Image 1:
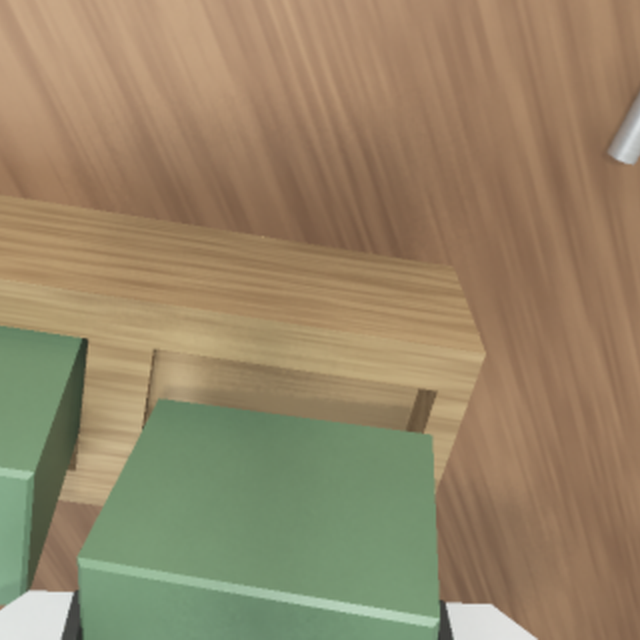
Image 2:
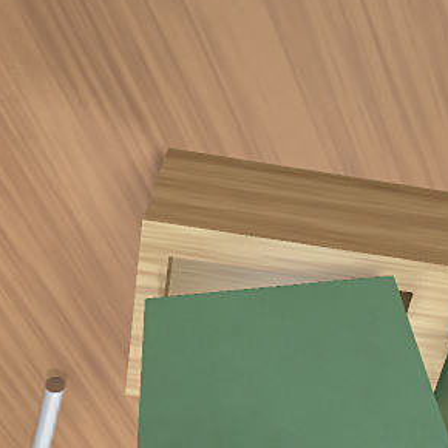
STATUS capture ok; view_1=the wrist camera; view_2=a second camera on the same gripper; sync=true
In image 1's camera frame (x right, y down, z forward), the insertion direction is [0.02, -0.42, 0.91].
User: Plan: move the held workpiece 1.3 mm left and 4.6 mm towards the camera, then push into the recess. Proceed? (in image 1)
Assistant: Not yet. Swing the held workpiece's rear end 9° right and 7° away from the camera, pivoting on its leading end. Twist it 9° clockwise, as seen from its rear end. Then make that move, and push it straight in.
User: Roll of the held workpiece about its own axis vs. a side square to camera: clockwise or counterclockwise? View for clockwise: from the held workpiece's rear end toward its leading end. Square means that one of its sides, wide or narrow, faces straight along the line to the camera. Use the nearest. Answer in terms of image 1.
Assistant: counterclockwise
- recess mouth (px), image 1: (280, 437)
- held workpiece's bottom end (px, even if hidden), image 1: (289, 481)
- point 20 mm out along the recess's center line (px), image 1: (281, 539)
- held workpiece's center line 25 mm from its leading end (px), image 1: (262, 607)
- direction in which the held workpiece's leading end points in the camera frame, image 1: [0.18, -0.30, 0.94]
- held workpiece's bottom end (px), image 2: (271, 332)
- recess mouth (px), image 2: (280, 331)
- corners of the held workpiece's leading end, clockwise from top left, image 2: (149, 298), (388, 275), (376, 362), (160, 386)
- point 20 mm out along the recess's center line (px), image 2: (275, 421)
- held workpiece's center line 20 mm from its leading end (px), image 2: (285, 436)
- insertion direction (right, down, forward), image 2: [0.02, -0.42, 0.91]
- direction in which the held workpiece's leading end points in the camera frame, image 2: [-0.14, -0.52, 0.84]
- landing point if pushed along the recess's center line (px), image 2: (272, 313)
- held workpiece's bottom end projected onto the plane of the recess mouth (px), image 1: (289, 458)
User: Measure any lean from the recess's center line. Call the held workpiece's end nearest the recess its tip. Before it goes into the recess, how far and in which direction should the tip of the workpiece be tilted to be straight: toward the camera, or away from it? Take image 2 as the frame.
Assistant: 7° away from the camera
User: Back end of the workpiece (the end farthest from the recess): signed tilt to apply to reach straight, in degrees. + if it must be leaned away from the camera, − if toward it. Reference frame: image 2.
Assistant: -7°
